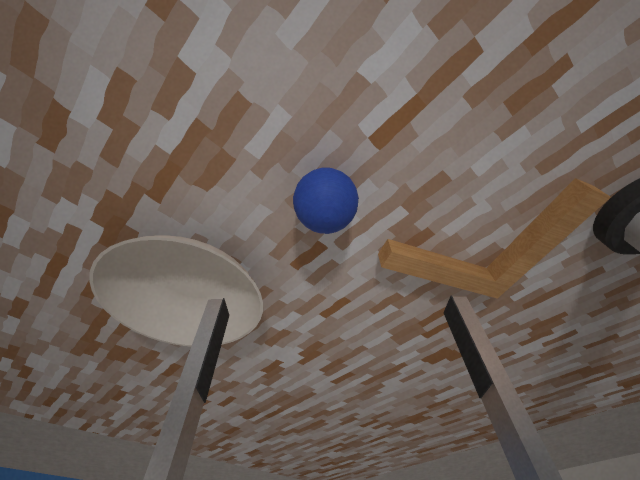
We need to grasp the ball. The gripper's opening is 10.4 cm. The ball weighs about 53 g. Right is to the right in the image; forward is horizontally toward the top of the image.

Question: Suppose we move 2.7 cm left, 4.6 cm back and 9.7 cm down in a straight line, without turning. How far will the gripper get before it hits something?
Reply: All the way
